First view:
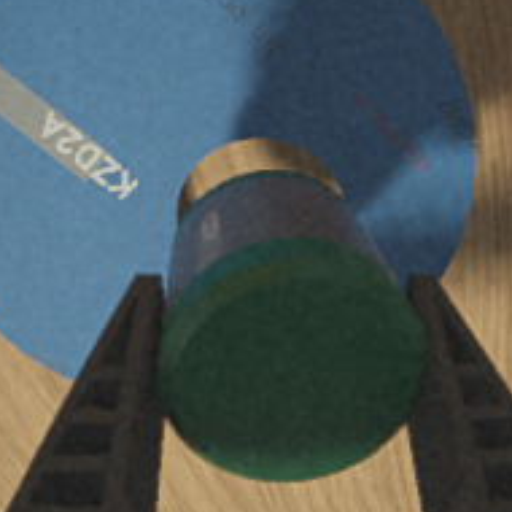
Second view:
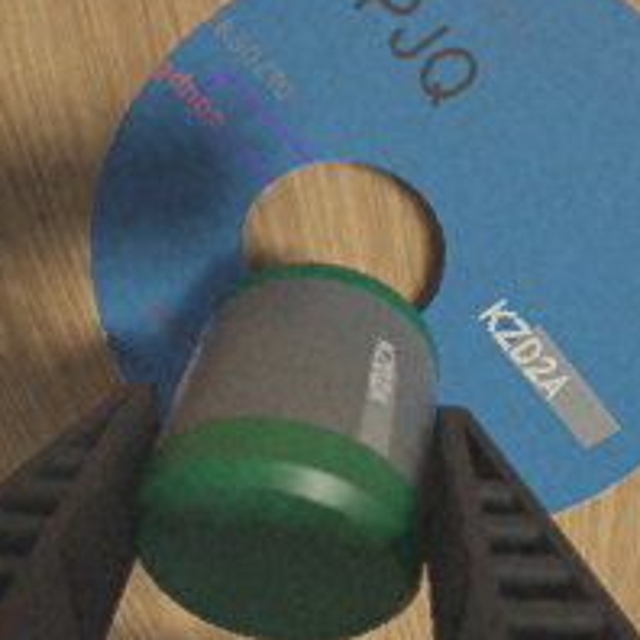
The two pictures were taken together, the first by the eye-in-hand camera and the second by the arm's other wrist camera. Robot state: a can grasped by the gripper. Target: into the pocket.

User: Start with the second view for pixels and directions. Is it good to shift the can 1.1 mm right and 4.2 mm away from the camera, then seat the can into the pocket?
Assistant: Not yet. That move goes the wrong way. Swing the can's tail end 3.9 deg right and 6.5 deg towards the camera, pivoting on its leading end. Shift the can 1.1 mm right and 4.2 mm towards the camera. Then push it straight in.
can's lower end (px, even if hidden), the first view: (268, 260)
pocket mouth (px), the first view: (260, 218)
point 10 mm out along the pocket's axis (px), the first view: (260, 239)
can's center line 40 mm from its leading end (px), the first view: (296, 383)
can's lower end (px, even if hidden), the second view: (321, 353)
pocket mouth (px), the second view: (341, 258)
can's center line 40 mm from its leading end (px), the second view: (271, 562)
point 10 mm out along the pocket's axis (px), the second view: (338, 283)
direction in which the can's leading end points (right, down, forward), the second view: [0.06, -0.70, 0.71]
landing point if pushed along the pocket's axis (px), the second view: (332, 278)
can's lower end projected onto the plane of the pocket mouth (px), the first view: (266, 201)
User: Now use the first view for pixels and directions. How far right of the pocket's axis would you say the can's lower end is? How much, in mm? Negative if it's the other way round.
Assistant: 1.5
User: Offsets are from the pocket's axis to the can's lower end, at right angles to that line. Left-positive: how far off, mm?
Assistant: -1.5 mm
